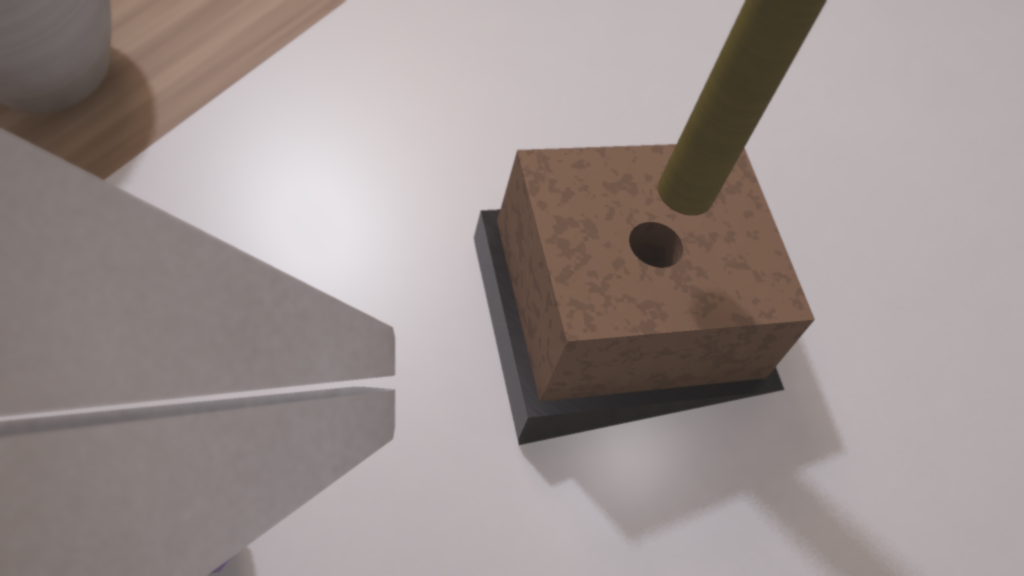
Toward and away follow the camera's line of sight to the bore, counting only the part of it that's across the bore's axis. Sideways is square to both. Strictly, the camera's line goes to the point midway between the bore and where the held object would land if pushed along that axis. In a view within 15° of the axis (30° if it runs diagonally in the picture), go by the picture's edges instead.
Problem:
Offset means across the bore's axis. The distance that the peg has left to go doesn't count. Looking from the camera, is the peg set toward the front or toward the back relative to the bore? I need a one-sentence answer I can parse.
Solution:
It is set toward the front.
